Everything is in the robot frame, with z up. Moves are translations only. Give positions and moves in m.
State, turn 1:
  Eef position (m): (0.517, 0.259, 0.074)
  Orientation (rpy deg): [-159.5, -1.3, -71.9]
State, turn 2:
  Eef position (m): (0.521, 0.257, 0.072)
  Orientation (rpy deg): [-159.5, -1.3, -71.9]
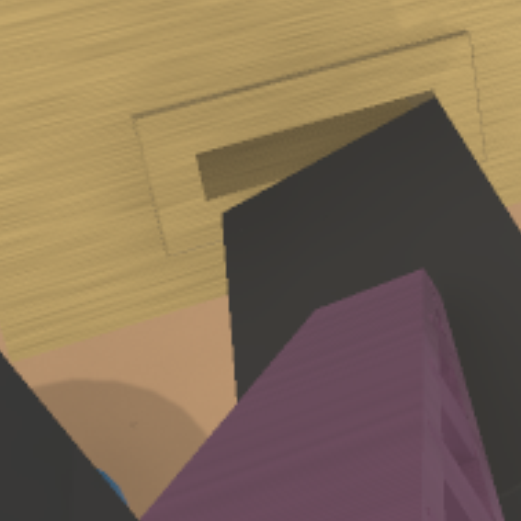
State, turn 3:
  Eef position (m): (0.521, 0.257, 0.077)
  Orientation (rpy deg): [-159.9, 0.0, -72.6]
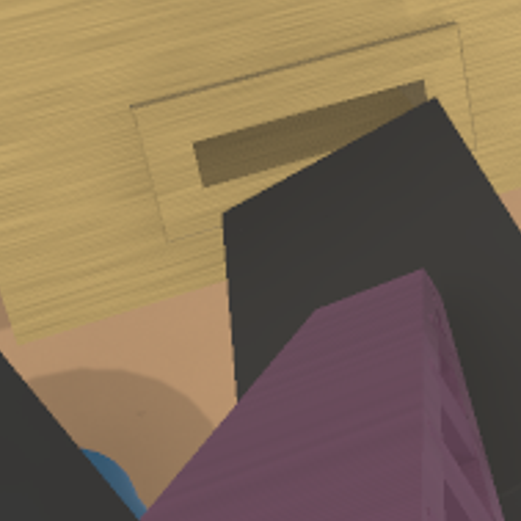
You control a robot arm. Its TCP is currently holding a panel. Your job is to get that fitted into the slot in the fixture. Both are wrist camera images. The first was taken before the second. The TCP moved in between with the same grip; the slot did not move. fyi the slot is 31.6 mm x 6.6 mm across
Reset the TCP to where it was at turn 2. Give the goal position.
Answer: (0.521, 0.257, 0.072)
